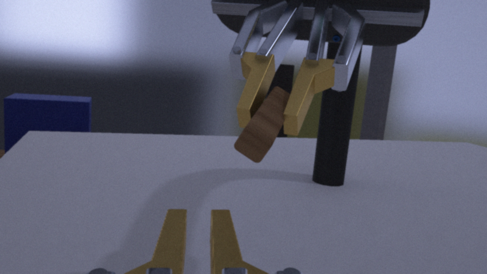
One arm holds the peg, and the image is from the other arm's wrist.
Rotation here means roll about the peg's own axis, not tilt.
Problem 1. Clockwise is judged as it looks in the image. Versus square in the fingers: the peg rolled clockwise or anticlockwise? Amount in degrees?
clockwise, 29.2°
